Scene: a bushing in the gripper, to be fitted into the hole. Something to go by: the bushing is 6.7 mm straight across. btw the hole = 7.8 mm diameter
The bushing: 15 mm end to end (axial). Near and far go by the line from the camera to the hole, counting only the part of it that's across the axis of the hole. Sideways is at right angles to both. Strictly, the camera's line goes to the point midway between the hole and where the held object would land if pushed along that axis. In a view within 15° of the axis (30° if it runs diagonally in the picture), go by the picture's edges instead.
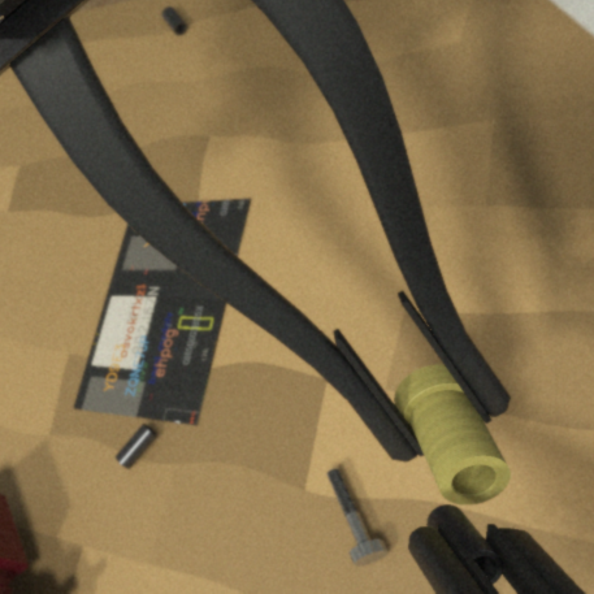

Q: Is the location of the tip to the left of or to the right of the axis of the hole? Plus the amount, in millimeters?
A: Left, 7.4 mm
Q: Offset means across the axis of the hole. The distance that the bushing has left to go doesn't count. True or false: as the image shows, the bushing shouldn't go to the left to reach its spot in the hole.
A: True
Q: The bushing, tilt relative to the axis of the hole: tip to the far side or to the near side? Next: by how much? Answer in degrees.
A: Far side, 19°
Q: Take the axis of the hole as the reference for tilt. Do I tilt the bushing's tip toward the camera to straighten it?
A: Yes.
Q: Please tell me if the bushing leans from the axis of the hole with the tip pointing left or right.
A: Left
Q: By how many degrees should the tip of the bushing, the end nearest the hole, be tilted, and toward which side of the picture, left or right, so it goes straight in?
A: 9° to the right
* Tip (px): x=445, y=522
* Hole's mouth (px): x=474, y=481
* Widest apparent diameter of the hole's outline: 45 px
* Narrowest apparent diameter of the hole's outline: 29 px
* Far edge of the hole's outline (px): x=480, y=494
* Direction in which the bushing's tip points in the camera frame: [0.00, -0.20, 0.98]
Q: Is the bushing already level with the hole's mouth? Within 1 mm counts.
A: No
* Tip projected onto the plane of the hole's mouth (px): x=430, y=484
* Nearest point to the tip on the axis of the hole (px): x=492, y=518
